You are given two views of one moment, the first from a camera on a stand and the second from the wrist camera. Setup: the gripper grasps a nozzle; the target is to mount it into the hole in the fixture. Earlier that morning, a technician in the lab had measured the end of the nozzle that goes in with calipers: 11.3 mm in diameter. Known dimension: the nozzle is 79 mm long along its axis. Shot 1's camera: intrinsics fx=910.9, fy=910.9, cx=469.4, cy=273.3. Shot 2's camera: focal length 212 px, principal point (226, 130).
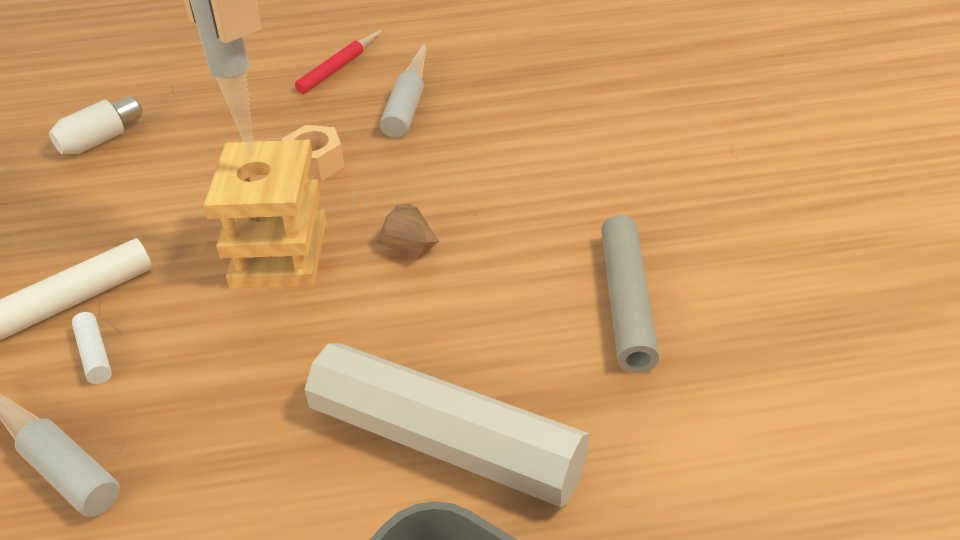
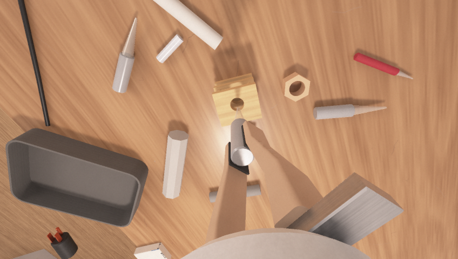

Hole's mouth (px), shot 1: (253, 171)
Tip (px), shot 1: (251, 153)
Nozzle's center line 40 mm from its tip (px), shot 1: (228, 63)
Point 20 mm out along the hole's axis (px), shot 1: (242, 129)
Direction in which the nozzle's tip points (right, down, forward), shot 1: [0.05, 0.73, 0.68]
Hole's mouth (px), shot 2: (237, 104)
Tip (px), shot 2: (238, 108)
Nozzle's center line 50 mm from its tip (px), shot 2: (240, 134)
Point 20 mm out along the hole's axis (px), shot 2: (237, 112)
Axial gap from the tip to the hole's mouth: 8.1 mm
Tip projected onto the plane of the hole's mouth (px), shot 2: (238, 105)
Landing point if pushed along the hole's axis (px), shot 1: (255, 170)
